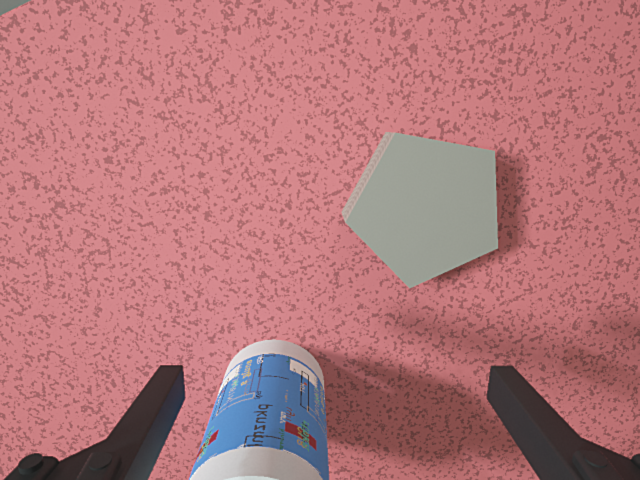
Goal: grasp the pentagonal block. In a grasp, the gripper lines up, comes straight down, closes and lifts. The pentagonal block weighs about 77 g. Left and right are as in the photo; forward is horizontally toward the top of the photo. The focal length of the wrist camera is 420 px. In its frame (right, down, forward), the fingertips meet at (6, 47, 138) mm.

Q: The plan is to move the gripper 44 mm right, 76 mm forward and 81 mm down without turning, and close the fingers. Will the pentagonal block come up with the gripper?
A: Yes

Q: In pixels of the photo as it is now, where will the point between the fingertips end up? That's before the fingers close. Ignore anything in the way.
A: (421, 138)

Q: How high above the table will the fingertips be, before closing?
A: 8 mm

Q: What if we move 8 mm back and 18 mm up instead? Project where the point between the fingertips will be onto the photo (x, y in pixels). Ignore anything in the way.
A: (341, 444)

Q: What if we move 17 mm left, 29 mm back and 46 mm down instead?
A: (292, 378)

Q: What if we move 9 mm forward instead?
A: (338, 357)

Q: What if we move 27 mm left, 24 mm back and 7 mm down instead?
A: (261, 429)

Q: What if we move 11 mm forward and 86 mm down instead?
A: (327, 266)

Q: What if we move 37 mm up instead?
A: (347, 471)
